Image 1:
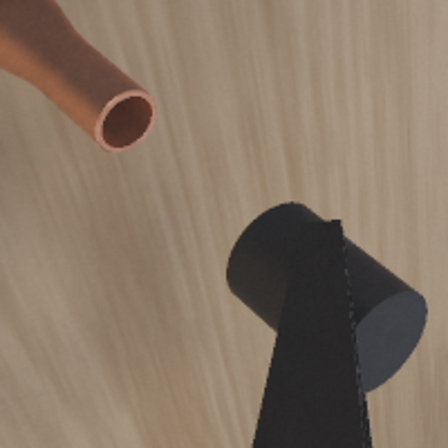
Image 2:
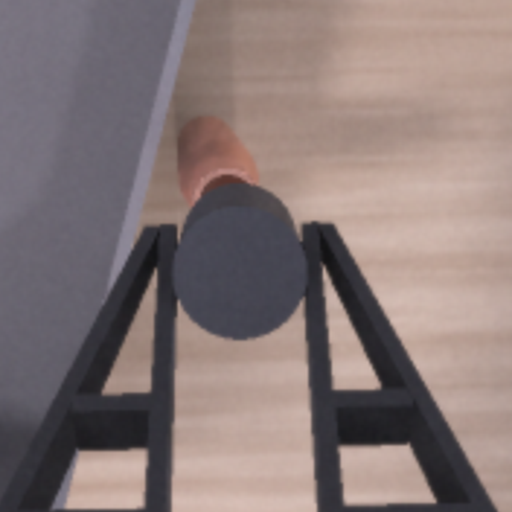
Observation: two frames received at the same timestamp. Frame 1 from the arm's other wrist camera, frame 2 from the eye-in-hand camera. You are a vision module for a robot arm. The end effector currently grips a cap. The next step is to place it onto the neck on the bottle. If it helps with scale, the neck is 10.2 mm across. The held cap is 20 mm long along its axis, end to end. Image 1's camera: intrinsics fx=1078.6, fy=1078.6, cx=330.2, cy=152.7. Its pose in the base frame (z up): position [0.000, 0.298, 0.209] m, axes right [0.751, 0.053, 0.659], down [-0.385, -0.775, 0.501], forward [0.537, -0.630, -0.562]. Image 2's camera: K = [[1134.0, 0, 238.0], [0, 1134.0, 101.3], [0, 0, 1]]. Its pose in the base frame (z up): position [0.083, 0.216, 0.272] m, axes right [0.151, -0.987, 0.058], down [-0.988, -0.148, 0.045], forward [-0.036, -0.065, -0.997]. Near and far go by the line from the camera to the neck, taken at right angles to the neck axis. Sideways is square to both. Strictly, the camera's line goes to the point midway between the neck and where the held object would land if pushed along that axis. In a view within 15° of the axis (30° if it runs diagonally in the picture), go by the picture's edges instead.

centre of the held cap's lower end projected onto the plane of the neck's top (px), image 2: [226, 203]
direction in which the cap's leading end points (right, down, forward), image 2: [0.00, -0.05, 1.00]
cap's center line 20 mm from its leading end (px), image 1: [380, 341]
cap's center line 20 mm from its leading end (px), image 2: [239, 272]
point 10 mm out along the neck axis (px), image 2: [230, 211]
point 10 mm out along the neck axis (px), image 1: [167, 157]
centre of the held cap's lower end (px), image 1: [270, 250]
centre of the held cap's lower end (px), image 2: [239, 240]
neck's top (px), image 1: [127, 122]
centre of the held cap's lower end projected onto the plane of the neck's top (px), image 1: [125, 122]
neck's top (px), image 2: [227, 201]

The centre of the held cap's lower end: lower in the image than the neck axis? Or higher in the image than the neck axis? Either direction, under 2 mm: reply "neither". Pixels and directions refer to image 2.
neither

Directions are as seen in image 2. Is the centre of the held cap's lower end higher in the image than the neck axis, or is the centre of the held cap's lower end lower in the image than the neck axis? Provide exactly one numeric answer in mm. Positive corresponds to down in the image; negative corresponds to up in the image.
0

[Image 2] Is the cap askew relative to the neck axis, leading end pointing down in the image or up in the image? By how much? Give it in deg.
0 degrees
